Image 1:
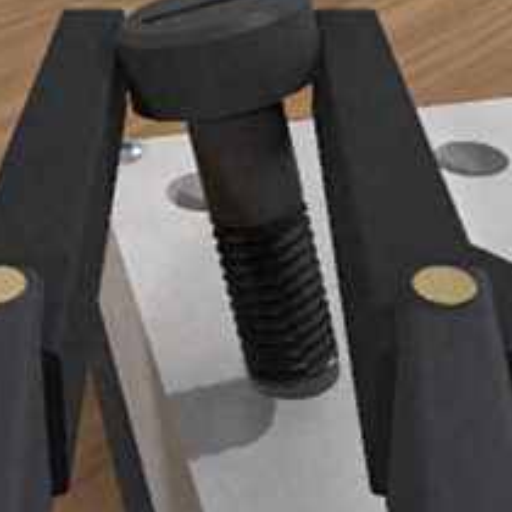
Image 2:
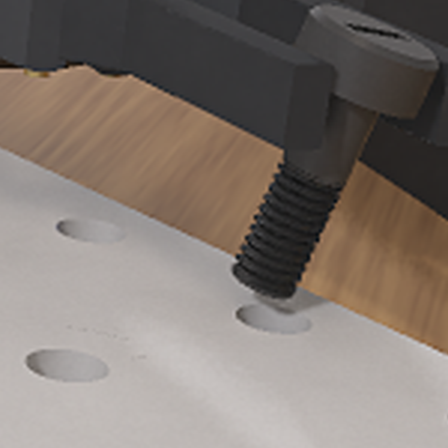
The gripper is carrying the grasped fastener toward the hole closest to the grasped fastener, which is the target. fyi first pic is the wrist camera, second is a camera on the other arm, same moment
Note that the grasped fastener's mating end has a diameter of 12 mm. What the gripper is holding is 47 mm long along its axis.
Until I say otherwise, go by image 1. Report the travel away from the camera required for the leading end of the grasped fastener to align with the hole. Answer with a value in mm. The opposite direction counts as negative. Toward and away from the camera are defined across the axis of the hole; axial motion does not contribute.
+5.0

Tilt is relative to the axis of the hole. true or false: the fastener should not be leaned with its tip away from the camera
false

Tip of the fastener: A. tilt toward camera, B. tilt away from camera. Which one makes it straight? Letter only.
B

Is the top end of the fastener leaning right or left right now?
Left

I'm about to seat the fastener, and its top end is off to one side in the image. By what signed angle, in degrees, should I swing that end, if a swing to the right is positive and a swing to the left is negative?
13°
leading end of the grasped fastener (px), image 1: (293, 363)
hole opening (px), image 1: (289, 366)
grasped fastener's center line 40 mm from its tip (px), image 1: (221, 57)
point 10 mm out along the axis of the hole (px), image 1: (291, 301)
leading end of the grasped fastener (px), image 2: (261, 283)
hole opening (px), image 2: (273, 319)
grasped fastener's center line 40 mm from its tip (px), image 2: (360, 68)
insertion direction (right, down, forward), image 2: [-0.13, 0.91, 0.39]
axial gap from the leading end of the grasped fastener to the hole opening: 4.4 mm
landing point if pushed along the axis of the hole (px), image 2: (257, 308)
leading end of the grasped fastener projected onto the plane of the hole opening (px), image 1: (292, 392)
